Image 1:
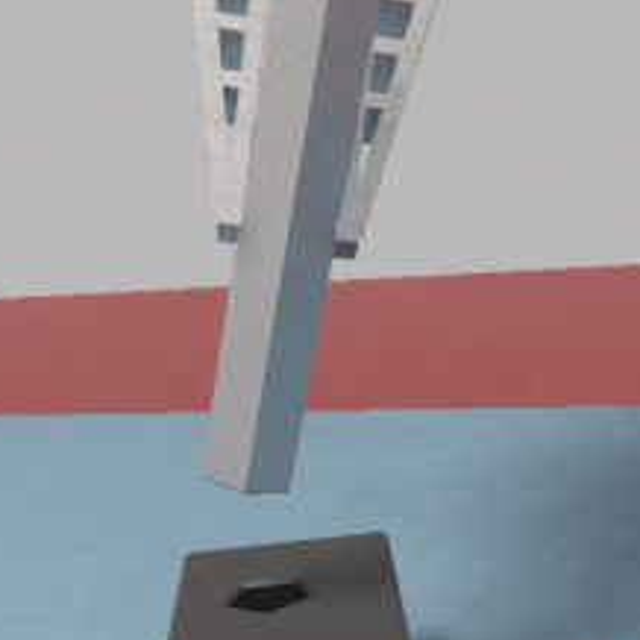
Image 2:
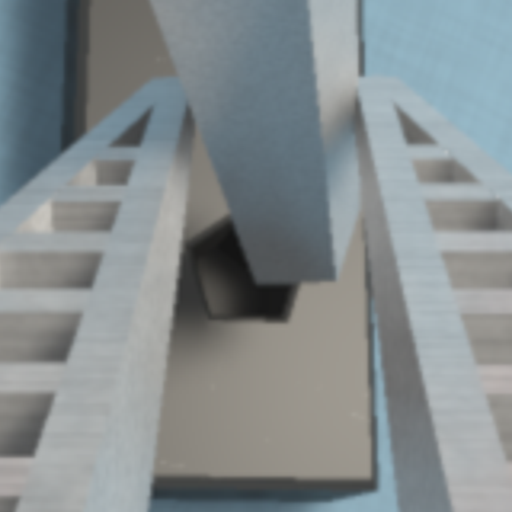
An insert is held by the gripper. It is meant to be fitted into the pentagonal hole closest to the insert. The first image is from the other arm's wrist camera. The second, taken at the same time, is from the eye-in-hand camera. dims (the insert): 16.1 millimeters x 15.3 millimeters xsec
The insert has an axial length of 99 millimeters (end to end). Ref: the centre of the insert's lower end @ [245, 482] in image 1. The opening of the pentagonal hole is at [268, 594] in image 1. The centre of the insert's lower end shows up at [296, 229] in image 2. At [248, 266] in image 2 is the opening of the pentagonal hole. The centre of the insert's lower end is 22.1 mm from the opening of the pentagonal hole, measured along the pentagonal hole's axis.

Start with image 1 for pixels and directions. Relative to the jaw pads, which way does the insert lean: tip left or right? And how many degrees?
left, 3.3°
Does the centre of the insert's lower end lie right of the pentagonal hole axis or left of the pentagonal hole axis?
left
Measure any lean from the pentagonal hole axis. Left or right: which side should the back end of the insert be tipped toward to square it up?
Left
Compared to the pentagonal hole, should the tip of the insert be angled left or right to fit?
Right.
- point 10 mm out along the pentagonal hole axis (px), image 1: [261, 544]
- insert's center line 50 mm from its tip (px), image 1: [294, 190]
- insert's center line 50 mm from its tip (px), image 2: [270, 100]
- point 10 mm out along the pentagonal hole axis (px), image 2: [264, 250]
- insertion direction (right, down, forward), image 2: [-0.19, 0.31, 0.93]
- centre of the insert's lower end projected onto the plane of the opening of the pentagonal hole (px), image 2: [257, 268]
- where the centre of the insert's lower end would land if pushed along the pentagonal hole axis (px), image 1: [261, 594]
